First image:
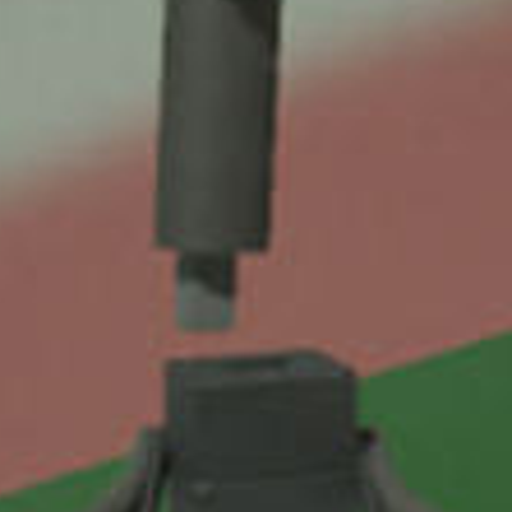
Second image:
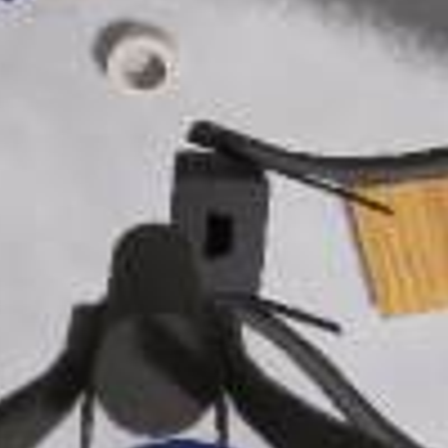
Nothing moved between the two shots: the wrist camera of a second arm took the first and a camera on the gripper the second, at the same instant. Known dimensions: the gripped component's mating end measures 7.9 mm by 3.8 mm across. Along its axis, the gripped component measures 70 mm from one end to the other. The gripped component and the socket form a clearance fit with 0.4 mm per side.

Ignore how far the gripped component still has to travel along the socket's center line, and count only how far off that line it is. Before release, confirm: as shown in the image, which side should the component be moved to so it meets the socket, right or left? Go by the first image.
Right

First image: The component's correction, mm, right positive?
6.0 mm

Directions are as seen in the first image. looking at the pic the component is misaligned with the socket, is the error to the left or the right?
to the left

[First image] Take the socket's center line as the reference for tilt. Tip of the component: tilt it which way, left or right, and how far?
4° to the right

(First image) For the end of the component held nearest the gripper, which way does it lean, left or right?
right

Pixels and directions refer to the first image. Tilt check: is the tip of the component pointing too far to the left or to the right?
left

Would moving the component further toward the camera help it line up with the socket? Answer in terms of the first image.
Yes

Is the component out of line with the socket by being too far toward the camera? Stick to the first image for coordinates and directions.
No
